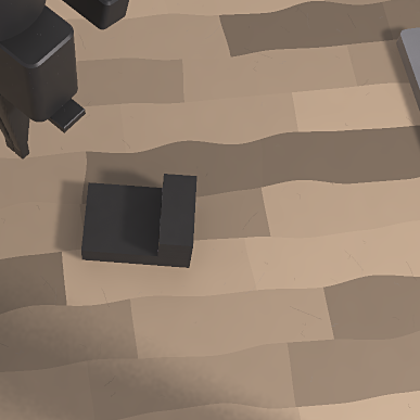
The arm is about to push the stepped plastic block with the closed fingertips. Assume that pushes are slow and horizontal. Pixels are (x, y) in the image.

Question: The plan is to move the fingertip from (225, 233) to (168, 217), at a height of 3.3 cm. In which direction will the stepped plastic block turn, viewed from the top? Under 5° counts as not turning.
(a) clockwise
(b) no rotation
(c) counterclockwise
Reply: b
